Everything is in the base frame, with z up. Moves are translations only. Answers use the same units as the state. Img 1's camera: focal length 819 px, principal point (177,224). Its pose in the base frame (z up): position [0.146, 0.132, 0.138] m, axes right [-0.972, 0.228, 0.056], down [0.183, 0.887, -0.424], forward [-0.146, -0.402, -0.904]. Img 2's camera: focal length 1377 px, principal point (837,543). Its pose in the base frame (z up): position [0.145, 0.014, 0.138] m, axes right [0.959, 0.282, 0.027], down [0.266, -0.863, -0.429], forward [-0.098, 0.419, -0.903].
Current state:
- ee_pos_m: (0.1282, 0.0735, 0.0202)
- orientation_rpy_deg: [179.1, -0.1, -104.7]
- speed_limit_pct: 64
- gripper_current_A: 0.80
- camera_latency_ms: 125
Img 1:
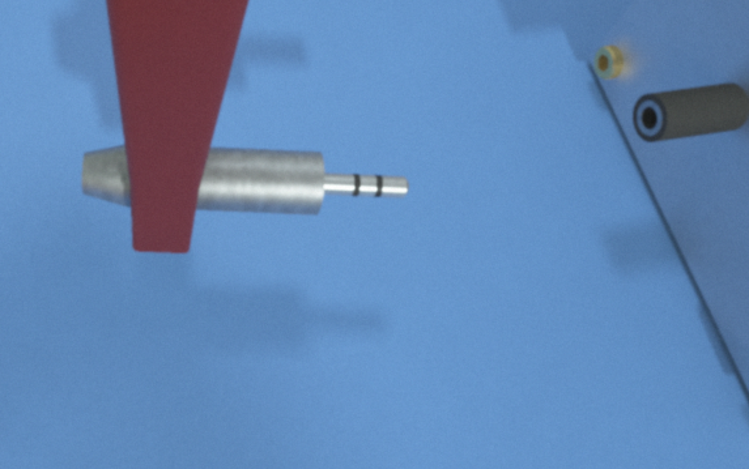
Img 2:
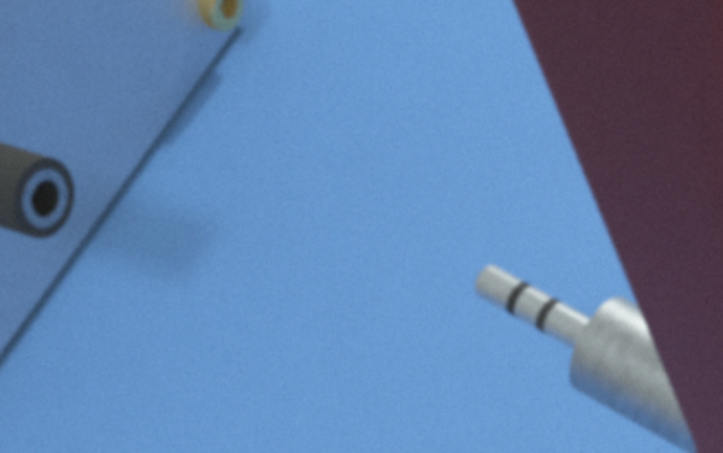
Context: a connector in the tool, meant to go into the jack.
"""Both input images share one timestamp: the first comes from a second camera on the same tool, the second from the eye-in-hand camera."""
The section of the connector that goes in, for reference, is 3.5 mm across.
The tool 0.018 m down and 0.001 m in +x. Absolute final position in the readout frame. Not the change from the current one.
(0.1292, 0.0735, 0.0022)

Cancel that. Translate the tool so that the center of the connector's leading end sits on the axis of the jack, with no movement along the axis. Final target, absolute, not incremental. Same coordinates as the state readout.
(0.1279, 0.0674, 0.0203)
